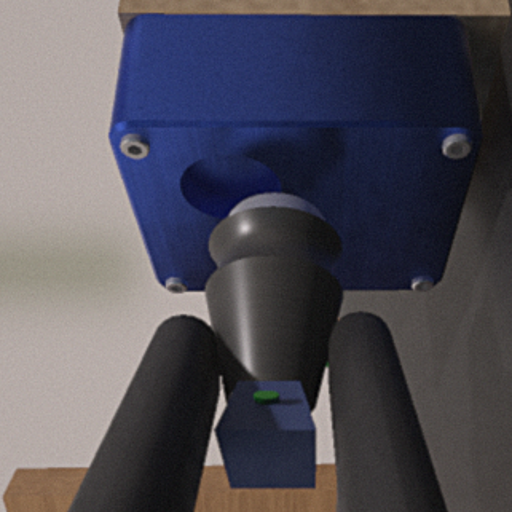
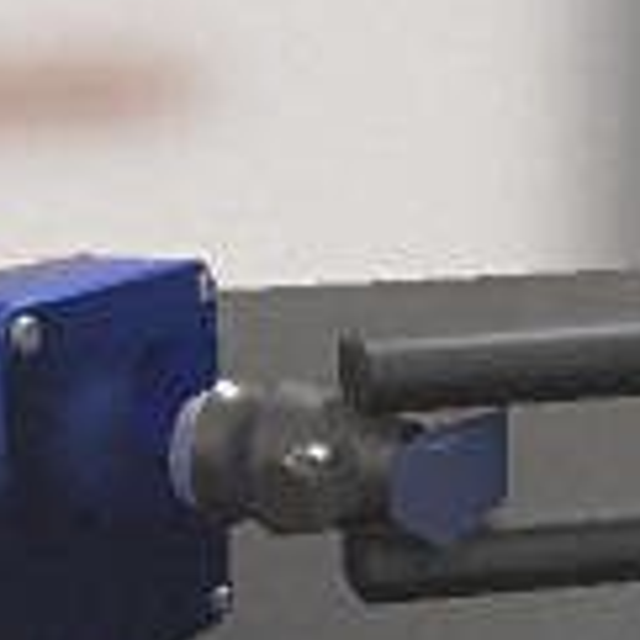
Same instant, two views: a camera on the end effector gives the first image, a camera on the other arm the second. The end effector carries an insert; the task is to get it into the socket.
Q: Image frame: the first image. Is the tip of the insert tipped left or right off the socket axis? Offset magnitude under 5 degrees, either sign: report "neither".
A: neither

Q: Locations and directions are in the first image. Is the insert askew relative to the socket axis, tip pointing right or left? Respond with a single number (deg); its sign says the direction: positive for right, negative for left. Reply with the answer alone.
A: 0.9

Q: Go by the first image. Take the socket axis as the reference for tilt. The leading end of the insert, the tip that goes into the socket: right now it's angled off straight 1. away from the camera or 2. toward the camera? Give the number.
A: 1
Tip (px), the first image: (276, 225)
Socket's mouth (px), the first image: (230, 189)
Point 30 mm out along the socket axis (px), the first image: (225, 308)
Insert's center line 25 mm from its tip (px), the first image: (273, 324)
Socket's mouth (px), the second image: (166, 393)
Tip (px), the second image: (200, 451)
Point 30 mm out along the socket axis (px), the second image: (305, 405)
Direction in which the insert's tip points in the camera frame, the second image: [-0.85, -0.11, 0.51]
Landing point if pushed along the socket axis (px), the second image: (164, 446)
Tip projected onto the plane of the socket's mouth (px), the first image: (277, 194)

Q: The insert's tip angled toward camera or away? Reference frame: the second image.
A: toward

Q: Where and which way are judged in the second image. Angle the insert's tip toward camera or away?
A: away
